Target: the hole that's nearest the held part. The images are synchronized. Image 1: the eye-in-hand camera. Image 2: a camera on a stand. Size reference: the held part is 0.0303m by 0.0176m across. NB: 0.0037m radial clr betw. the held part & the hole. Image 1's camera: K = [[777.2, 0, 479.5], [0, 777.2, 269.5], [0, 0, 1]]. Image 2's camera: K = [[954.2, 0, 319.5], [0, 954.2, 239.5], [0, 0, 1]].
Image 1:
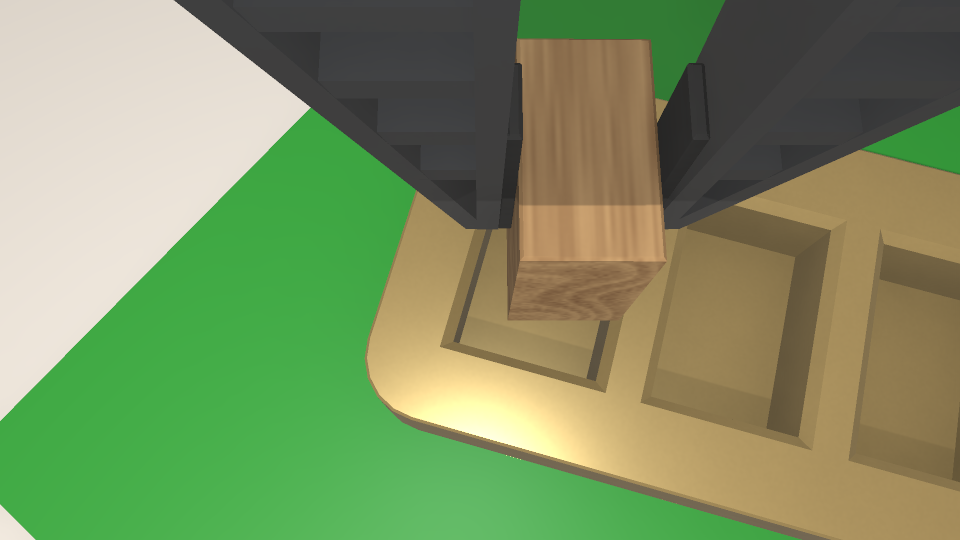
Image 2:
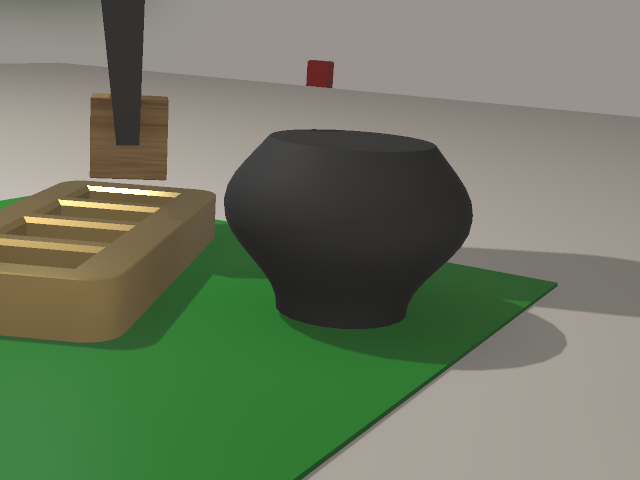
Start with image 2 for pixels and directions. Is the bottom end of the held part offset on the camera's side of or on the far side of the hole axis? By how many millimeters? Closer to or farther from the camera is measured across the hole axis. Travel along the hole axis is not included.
0.5 mm to the camera's side
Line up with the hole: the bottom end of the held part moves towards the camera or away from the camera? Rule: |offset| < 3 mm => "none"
none
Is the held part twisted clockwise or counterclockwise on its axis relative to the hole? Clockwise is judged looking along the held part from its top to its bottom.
Counterclockwise
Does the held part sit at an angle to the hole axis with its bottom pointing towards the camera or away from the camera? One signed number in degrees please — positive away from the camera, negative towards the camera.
0
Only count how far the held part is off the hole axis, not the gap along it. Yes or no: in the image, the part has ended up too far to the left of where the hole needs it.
No
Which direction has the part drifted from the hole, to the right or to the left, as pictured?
It has drifted to the right.
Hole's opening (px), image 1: (552, 255)
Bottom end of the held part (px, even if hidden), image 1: (560, 230)
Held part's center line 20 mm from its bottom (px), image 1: (575, 182)
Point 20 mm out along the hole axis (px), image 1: (565, 215)
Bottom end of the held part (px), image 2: (128, 175)
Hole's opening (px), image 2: (124, 194)
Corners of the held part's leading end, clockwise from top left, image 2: (93, 171), (164, 173), (165, 180), (90, 178)
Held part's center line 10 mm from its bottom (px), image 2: (129, 151)
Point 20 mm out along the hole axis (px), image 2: (124, 146)
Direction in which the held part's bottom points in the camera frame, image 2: [-0.06, 0.97, 0.22]
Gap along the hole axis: 8.1 mm
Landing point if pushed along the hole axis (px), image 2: (128, 195)
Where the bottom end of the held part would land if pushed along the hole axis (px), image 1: (554, 246)
